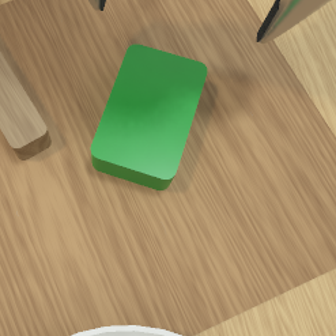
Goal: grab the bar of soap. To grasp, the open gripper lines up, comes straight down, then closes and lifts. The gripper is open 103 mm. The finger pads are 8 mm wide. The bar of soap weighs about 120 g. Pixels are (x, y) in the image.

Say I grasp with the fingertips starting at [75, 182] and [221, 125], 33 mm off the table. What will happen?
The fingers miss it, and close on air.
